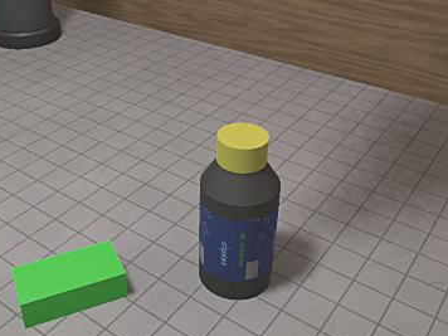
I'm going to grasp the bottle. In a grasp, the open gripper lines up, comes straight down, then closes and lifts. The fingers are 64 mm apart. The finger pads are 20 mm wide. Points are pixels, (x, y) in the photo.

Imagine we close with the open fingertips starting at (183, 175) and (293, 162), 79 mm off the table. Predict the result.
It's held firmly, and lifts cleanly.
